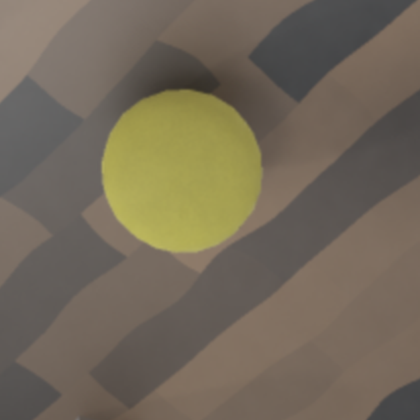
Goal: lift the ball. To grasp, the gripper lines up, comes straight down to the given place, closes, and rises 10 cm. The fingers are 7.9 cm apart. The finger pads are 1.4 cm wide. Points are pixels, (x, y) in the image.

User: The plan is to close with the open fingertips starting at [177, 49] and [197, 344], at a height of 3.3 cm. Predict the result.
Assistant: It slips out of the fingers as they lift.
